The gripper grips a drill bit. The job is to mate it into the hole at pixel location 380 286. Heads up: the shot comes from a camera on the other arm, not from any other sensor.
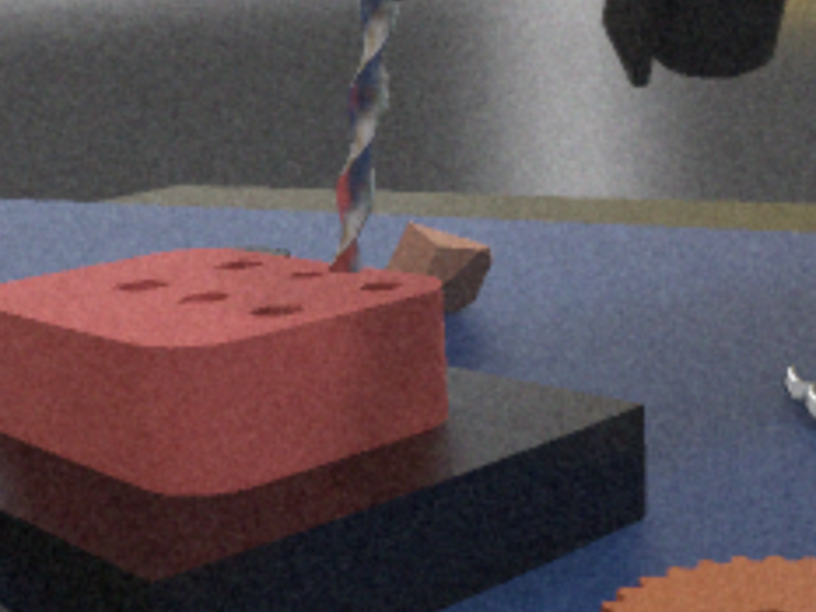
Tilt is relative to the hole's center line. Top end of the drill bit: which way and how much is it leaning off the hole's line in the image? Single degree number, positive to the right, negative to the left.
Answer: 11°
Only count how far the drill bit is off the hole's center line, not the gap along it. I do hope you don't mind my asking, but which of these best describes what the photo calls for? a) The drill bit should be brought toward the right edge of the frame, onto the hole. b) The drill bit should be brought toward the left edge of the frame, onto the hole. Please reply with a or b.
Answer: a
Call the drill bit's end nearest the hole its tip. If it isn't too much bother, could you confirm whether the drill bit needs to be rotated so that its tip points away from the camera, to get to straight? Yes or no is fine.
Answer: No
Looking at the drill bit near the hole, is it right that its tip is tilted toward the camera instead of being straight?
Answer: No
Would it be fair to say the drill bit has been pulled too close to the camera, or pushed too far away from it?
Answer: pulled
